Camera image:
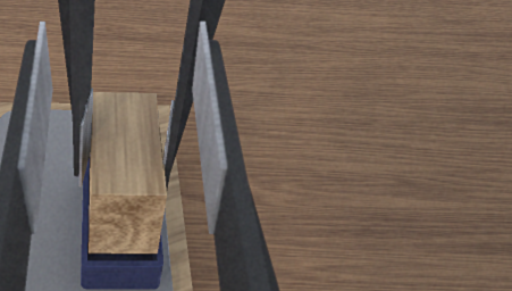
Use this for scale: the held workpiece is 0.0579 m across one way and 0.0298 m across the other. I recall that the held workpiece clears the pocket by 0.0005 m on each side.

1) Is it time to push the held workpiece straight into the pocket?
Yes. It's lined up and straight, so push it straight in.

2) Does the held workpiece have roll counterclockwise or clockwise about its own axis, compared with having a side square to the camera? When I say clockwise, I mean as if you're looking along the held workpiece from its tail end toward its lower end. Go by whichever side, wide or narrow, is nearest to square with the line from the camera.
Counterclockwise

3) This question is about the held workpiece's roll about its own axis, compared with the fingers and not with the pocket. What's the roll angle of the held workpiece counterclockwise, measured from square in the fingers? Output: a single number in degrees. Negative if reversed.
+10.6

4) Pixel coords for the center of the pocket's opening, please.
x=120, y=204

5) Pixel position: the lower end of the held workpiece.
x=121, y=198

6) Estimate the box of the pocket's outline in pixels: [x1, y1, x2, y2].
[87, 156, 157, 260]

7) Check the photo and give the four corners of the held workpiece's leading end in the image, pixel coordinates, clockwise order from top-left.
x=91, y=151, x=147, y=152, x=156, y=253, x=89, y=252

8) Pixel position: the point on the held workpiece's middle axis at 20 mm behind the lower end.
x=123, y=171

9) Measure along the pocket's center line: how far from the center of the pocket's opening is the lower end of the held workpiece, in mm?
4.7 mm

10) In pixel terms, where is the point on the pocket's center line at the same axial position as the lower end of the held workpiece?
x=121, y=198

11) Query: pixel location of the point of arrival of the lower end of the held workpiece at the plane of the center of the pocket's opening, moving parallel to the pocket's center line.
x=120, y=204
